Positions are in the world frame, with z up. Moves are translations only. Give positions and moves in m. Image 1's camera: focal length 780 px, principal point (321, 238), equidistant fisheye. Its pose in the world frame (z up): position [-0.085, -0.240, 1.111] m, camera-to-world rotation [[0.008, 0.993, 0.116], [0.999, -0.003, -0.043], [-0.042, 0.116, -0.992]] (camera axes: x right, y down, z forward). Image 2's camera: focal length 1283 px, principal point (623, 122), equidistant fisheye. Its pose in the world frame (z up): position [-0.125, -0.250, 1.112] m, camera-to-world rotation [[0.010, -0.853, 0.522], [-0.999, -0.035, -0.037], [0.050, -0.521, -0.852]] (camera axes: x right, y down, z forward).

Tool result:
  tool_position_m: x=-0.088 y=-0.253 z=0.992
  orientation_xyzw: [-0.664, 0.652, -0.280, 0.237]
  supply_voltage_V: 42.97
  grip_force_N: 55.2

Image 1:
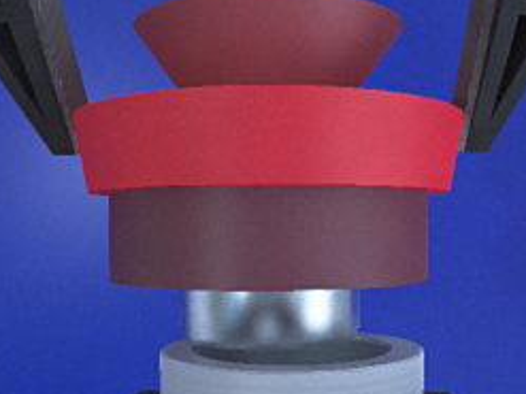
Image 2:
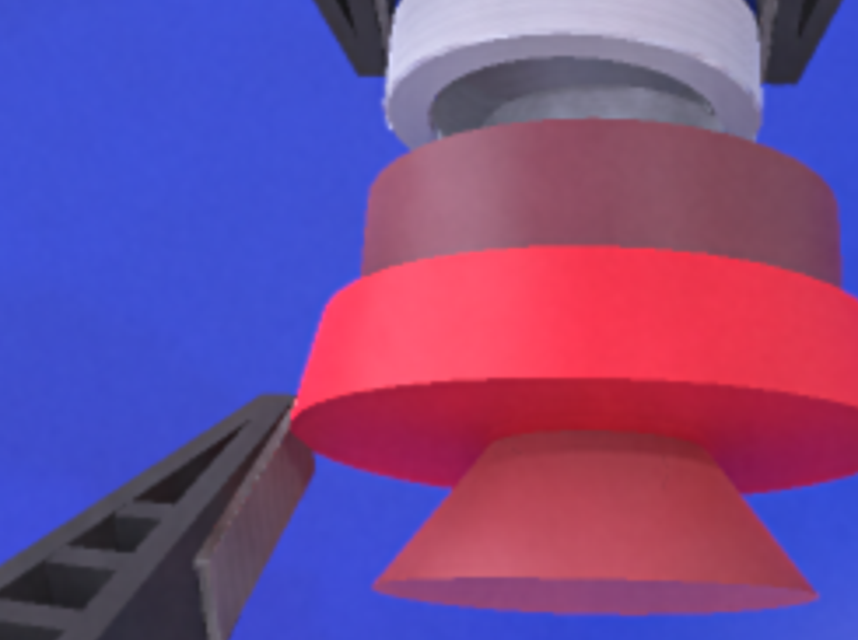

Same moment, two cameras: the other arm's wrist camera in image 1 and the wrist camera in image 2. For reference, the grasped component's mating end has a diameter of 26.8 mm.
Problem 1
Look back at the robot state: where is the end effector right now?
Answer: x=-0.088 y=-0.253 z=0.992
